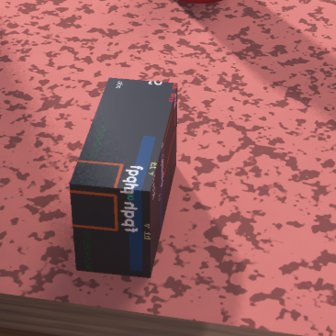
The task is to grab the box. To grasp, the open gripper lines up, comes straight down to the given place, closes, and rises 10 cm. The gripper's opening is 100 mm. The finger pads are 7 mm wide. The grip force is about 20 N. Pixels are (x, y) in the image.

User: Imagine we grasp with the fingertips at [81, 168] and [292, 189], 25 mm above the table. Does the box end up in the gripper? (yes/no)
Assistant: yes
